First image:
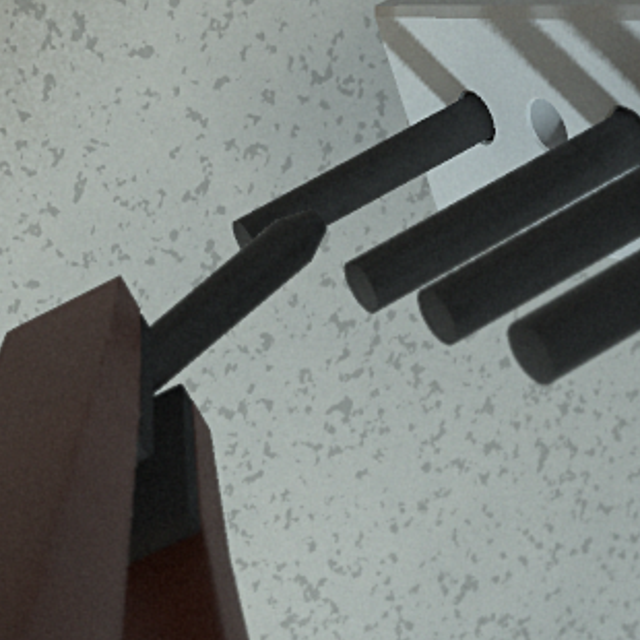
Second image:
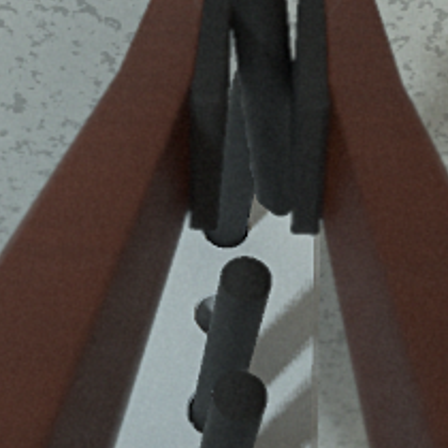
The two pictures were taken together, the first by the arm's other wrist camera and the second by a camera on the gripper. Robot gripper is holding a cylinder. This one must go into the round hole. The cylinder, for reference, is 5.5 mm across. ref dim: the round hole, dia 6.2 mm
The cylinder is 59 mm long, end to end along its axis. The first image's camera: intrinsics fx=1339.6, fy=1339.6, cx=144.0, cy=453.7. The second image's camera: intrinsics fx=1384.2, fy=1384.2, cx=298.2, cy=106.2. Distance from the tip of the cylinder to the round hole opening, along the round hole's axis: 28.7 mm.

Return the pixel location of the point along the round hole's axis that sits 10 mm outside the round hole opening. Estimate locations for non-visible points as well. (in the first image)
(469,169)

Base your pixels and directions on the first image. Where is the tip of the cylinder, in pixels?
(318,220)

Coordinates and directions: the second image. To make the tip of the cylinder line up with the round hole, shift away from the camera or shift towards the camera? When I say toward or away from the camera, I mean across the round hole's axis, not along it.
away

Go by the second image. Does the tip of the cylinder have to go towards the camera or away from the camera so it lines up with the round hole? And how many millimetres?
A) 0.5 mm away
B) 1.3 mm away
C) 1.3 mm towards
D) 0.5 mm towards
B

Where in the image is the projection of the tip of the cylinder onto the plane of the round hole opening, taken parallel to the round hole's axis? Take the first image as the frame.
(548,95)

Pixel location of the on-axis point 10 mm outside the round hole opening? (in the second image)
(229,274)

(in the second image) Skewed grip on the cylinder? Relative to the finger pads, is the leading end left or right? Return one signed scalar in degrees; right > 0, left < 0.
6.0

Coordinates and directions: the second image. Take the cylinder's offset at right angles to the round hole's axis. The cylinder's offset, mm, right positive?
4.0 mm

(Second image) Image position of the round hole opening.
(220,314)

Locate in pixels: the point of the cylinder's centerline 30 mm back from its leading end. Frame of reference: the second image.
(261,29)

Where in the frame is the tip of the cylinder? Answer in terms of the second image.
(281,206)

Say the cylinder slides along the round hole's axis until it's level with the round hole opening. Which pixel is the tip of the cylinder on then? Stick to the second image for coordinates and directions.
(248,330)

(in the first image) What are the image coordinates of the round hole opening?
(546,127)

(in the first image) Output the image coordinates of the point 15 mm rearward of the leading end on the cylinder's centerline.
(205,314)

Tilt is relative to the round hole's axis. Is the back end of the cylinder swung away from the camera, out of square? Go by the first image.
Yes
